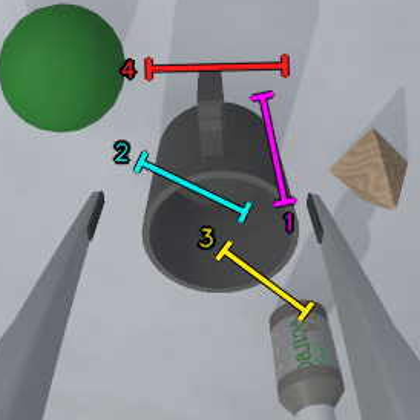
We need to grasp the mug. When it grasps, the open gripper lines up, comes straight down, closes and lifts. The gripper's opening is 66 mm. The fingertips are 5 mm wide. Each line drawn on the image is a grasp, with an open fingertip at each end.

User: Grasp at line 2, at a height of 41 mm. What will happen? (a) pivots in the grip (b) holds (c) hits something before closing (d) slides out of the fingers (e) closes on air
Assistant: b
